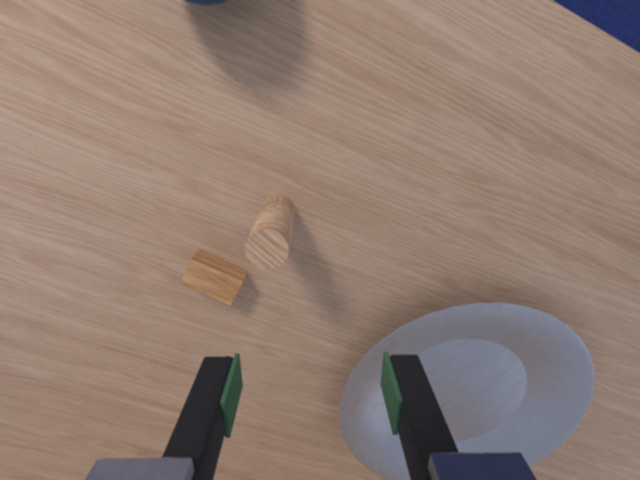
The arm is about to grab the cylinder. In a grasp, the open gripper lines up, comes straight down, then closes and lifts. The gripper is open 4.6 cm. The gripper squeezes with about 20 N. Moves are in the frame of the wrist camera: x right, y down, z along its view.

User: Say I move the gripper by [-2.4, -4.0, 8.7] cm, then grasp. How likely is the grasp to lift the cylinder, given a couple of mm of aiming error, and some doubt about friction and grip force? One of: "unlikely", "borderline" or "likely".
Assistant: borderline
